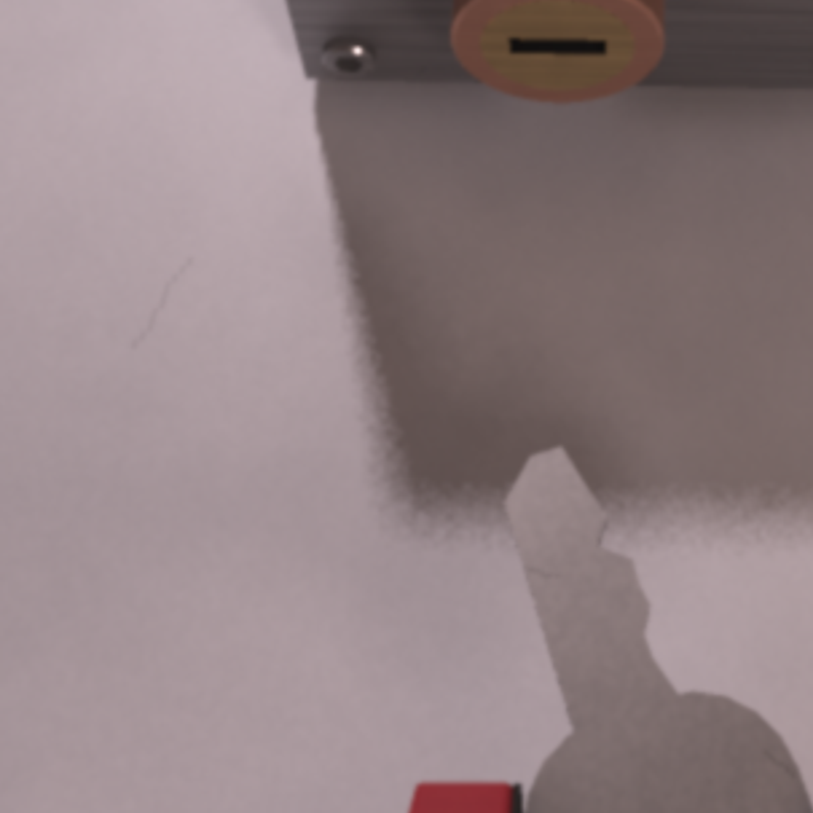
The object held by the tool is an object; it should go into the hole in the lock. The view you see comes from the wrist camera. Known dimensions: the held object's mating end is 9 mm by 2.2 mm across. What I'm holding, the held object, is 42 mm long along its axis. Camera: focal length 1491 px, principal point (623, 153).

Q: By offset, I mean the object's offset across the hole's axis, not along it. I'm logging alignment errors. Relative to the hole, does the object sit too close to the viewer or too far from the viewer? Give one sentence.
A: It sits too far from the viewer.
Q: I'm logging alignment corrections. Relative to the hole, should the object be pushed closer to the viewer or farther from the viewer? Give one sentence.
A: It should be pushed closer to the viewer.
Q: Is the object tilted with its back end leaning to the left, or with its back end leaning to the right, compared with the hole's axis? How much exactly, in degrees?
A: right, 19°
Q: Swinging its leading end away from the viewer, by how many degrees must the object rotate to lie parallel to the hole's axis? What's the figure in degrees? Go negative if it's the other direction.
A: 2
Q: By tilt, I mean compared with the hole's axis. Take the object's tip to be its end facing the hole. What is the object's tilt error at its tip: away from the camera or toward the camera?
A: The tip is off by 2° toward the camera.
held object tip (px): (546, 455)
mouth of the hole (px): (557, 46)
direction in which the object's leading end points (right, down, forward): [-0.32, -0.83, 0.45]
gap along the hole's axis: 41 mm
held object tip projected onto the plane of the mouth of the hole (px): (557, 53)
